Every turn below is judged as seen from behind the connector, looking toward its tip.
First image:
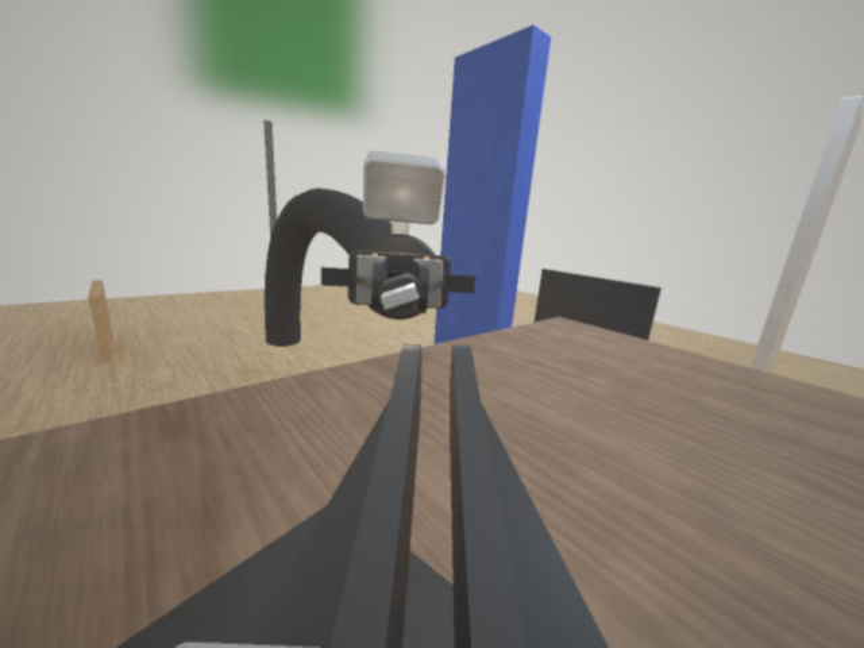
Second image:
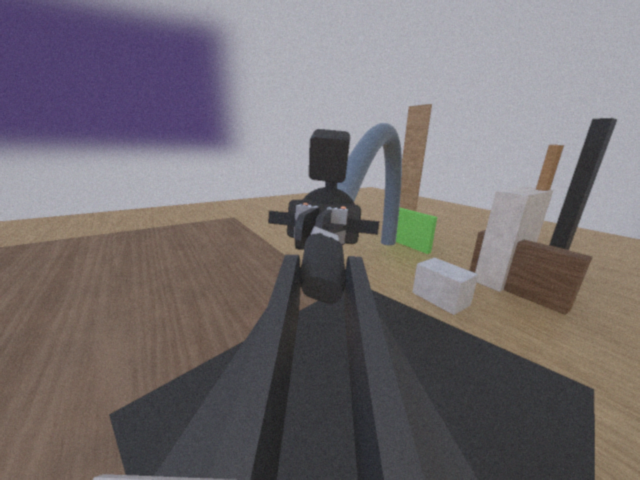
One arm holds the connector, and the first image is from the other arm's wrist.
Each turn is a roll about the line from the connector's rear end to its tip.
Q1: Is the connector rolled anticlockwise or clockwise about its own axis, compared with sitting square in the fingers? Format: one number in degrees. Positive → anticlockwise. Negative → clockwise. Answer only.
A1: -21

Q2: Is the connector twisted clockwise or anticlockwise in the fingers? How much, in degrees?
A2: Clockwise, 21°
